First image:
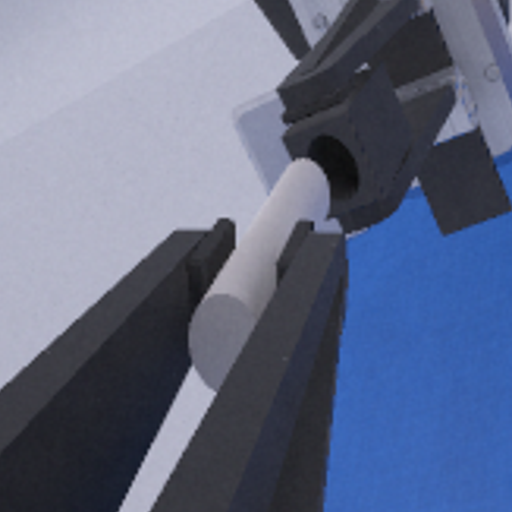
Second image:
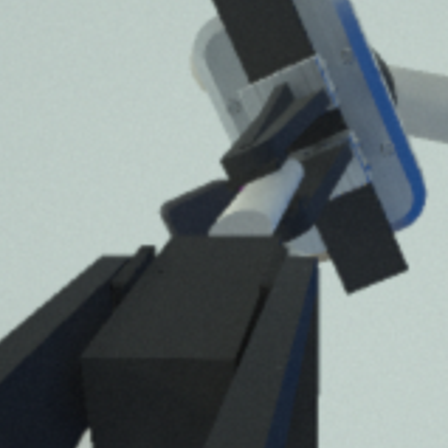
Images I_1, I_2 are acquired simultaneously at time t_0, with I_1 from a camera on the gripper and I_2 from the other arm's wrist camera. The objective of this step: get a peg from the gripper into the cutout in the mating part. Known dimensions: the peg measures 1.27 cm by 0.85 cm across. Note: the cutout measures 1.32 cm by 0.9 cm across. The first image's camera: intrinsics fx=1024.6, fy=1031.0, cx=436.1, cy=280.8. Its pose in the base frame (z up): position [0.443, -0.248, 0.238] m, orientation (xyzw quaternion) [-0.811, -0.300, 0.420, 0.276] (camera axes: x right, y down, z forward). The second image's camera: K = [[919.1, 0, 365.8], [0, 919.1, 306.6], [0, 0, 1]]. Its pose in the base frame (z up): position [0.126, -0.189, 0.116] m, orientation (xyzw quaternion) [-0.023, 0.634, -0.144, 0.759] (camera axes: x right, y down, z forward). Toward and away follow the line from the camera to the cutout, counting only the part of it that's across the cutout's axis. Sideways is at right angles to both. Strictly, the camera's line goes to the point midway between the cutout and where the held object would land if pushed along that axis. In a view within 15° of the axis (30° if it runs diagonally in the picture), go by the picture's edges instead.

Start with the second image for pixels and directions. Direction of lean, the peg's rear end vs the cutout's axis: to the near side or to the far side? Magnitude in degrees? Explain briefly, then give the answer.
Tip at (239, 234)
50 mm back along its center line: (273, 184)
If it were straight, that would be at (272, 171)
The difference has a component of 11.4 px to the far side
At about 4.12 px/mm, that's 11.4 / 4.12 = 2.8 mm
Its rear end leans asin(2.8 / 50) = 3° that way, so its tip points to the near side
=> Far side, 3°
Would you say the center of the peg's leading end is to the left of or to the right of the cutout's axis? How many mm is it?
Left, 1.5 mm
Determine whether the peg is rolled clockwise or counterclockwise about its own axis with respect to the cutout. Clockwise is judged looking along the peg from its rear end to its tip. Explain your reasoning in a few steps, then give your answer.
Across its tip, its midline runs from (229, 213) to (249, 254)
Matched to the cutout, that would run from (238, 212) to (240, 256)
So it's rolled about 23° clockwise
=> Clockwise
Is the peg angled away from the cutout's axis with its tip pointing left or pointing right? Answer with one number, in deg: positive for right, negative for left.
-2
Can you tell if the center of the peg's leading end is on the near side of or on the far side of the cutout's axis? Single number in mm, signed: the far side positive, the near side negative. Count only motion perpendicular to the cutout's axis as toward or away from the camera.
-0.3
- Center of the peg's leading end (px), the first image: (304, 195)
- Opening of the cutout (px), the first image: (333, 168)
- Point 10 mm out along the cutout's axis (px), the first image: (322, 184)
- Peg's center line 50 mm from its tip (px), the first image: (243, 311)
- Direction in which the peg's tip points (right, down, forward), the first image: [0.03, -0.36, 0.93]
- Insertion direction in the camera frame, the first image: [0.09, -0.38, 0.92]
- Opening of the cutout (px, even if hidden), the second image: (229, 274)
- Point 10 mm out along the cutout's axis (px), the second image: (239, 254)
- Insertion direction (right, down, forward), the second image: [-0.03, 0.37, -0.93]
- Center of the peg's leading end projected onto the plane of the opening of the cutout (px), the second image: (222, 268)
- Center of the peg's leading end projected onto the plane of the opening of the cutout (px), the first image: (325, 164)
